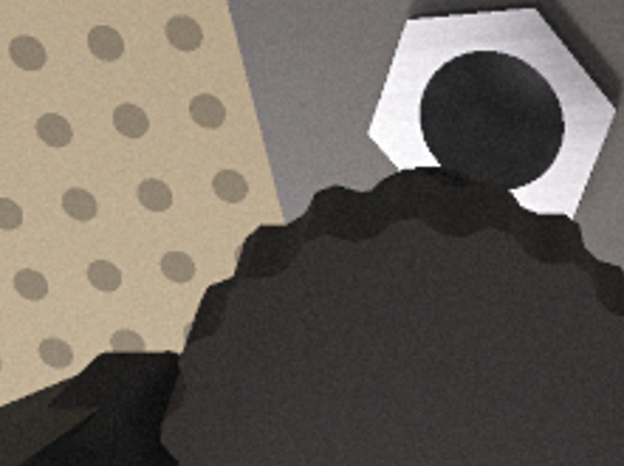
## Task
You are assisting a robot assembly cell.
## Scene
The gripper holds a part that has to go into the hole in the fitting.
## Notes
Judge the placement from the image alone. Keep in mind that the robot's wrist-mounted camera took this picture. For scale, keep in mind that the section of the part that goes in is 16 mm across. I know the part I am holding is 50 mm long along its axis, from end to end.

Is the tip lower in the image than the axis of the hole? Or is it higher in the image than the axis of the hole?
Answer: Lower

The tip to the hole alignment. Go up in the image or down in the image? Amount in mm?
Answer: Up, 3.6 mm

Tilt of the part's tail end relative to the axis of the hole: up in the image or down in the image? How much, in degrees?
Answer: 0 deg

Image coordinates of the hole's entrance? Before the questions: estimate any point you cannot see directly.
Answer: (491, 122)

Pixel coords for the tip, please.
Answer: (433, 235)

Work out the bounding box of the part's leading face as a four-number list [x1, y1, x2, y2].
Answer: [360, 168, 504, 300]

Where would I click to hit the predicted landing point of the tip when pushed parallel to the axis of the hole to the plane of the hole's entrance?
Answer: (489, 151)

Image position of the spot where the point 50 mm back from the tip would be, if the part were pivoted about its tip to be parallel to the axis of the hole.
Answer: (282, 461)
